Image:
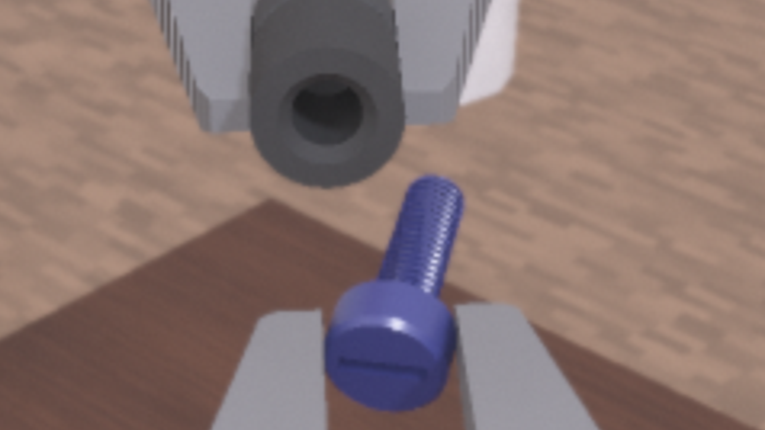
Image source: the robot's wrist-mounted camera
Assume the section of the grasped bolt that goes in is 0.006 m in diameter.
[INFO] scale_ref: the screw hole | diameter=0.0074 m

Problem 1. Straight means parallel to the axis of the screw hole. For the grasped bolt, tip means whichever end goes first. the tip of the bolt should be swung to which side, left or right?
left
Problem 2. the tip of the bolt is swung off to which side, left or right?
right
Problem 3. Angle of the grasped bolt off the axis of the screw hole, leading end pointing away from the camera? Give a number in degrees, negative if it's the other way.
-9
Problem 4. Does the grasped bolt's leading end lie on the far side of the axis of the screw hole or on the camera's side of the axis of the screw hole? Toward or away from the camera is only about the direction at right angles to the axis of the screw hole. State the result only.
far side
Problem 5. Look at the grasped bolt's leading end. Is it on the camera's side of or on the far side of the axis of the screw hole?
far side
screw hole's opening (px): (327, 119)
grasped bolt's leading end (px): (435, 198)
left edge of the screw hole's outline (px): (291, 123)
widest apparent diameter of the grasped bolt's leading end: 59 px
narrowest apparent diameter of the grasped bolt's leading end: 46 px
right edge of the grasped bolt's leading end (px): (465, 200)
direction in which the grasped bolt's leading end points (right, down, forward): [0.23, -0.66, 0.72]
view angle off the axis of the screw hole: 26 degrees
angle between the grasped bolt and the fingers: 18 degrees
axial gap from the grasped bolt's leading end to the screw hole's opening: 12 mm
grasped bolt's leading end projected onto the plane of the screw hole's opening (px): (427, 143)
